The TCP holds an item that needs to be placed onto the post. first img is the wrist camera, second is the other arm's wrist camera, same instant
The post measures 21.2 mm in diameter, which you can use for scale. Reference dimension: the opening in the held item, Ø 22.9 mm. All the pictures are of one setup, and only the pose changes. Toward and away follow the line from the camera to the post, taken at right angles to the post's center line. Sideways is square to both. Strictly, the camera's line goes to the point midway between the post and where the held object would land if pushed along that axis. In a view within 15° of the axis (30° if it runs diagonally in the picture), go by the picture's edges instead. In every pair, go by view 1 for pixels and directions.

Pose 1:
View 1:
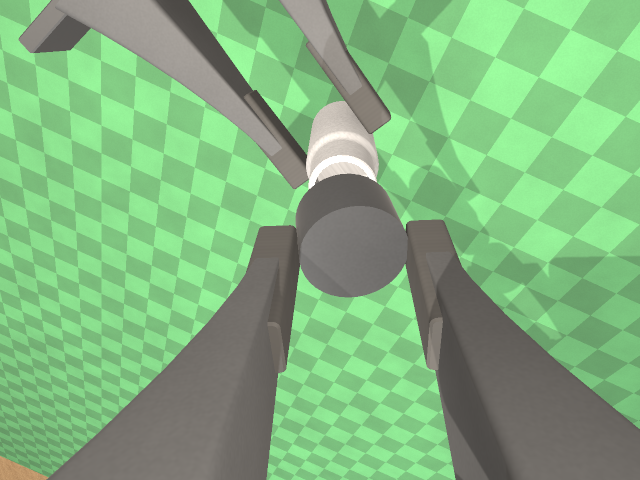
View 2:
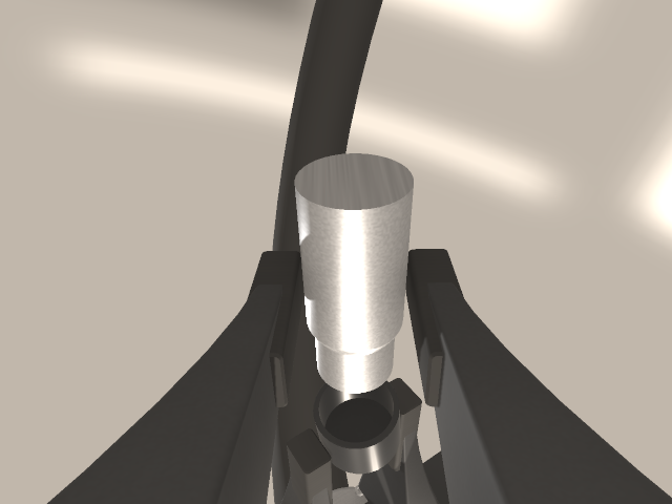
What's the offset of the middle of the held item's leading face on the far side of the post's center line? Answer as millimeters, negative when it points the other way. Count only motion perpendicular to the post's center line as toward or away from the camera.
-0.1

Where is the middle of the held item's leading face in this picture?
(344, 218)

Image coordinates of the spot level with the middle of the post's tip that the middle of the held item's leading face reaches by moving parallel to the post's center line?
(343, 188)

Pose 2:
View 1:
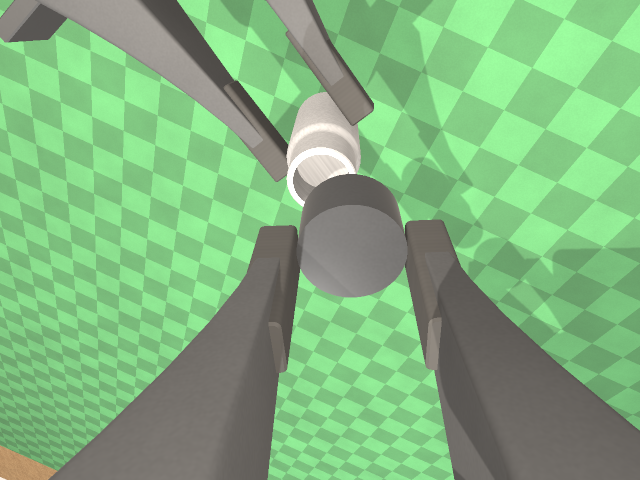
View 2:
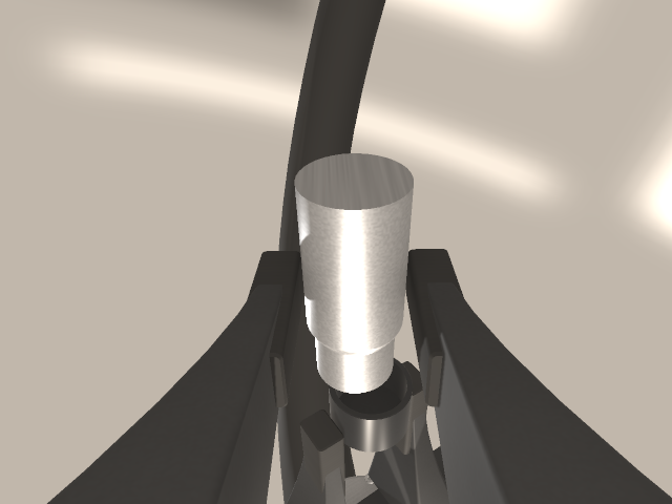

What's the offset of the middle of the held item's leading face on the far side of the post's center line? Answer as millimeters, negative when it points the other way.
2.7

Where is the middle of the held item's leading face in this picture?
(350, 218)

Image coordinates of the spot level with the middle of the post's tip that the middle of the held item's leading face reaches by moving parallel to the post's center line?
(349, 190)

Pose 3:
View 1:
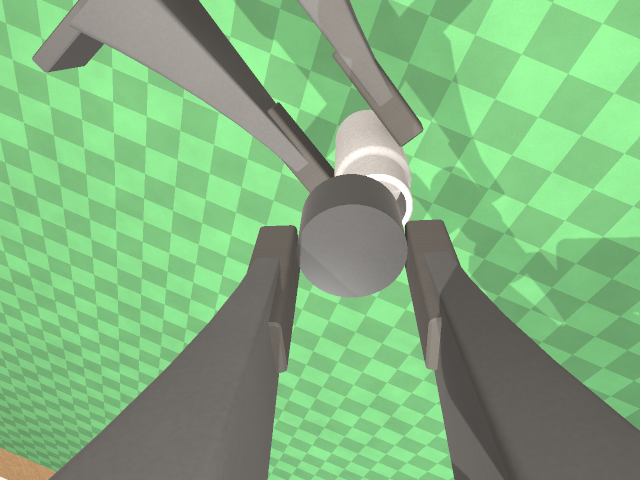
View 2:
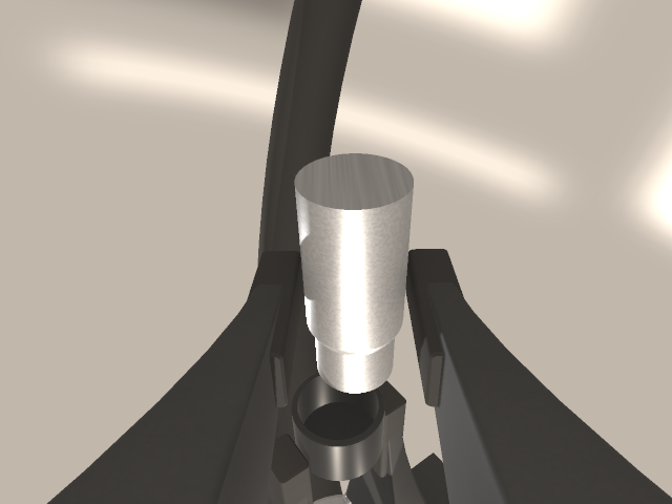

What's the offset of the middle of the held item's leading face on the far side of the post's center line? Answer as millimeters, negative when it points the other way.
-2.7

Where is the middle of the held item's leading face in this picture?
(350, 218)

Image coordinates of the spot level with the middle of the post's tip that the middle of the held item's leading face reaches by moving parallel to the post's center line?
(349, 202)

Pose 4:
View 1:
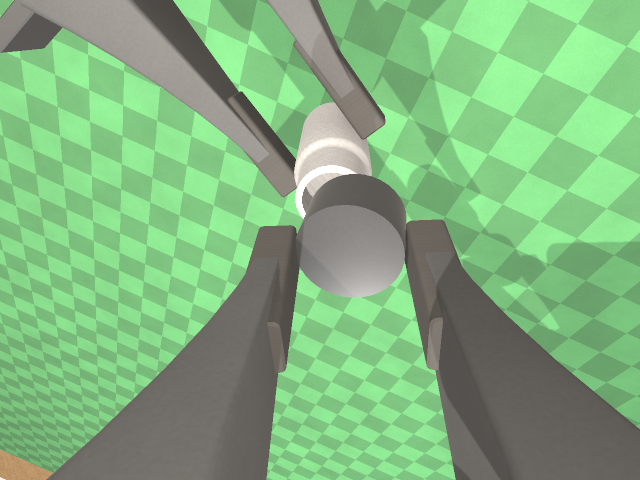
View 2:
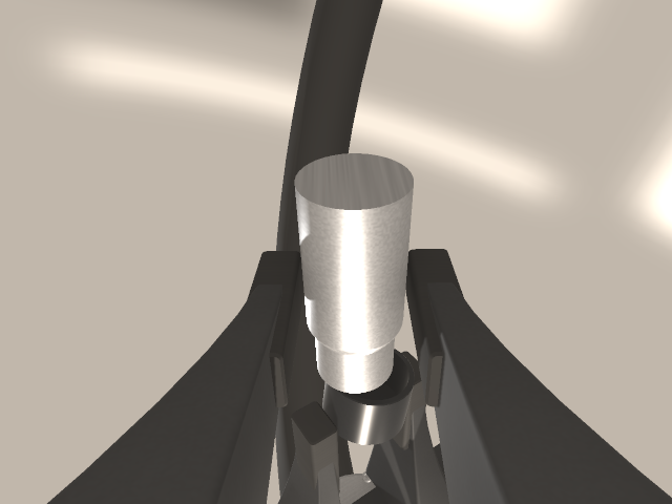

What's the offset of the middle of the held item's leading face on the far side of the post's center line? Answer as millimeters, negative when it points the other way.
1.1

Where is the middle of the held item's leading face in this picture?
(356, 218)

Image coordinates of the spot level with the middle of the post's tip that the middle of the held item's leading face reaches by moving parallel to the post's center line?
(355, 203)

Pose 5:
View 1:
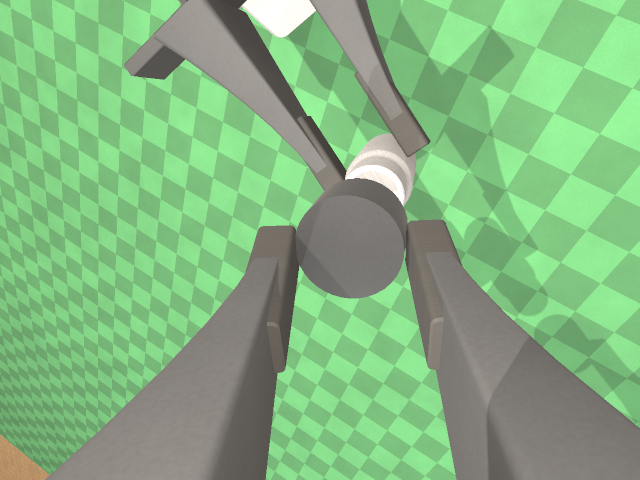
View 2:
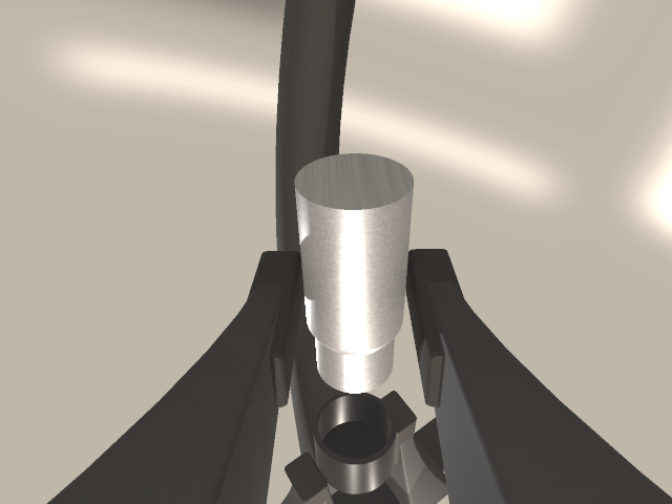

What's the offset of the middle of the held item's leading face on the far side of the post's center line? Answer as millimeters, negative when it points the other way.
0.1

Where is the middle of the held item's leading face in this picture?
(358, 225)

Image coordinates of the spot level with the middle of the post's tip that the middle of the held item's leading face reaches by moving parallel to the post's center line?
(371, 197)
